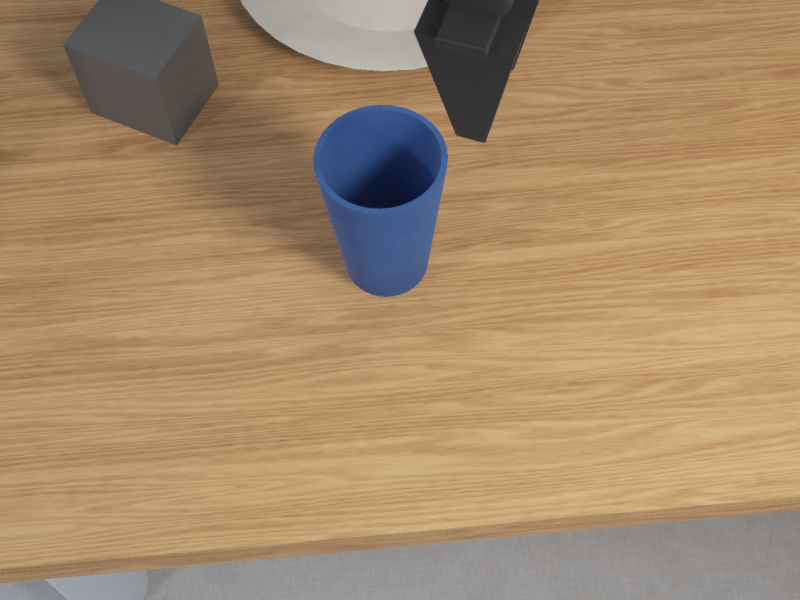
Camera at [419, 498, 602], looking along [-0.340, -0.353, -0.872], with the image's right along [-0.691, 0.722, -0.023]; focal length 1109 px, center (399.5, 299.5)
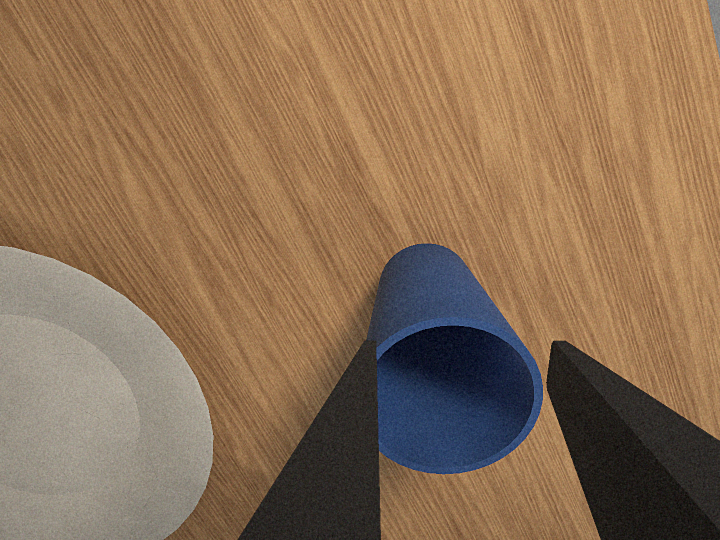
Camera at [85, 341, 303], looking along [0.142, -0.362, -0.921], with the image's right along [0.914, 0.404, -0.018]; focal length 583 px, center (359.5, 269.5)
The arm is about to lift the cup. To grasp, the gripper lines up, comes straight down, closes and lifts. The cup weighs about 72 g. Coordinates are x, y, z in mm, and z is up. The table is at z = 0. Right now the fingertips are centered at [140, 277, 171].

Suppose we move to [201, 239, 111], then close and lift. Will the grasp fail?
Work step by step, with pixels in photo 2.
Open fingertips: [475, 412] and [590, 412]
Their height above the table: 111 mm
Way in: clear.
Between the pads: nothing. They close 2 mm short of it.
Answer: Yes.

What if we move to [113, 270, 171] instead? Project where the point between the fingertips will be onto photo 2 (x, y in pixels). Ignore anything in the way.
[356, 343]

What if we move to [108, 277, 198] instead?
[344, 377]

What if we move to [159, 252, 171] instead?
[479, 455]
